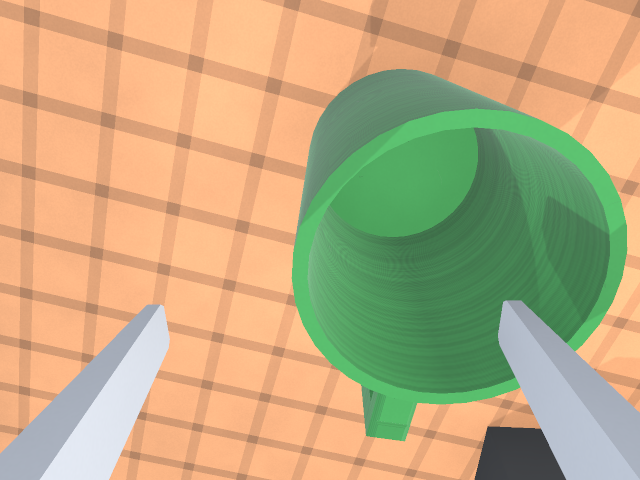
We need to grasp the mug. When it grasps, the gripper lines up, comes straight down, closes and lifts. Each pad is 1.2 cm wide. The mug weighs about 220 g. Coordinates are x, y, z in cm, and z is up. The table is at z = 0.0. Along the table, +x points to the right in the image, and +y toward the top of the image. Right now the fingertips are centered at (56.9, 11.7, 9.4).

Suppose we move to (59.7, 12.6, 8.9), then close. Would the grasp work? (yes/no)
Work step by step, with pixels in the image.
Open fingertips: (280, 281) and (616, 277)
Their height above the table: 8.9 cm
Way in: clear.
The fingers overlap it by 1.1 cm from their tips.
Width at the pads: 7.1 cm
Once gripped, the pads press on it about 5° from head-on.
Weight: about 220 g
Center of mass: (408, 213), 0.4 cm horizontally from the middle of where it's gripped
The pads can hold that.
Answer: yes
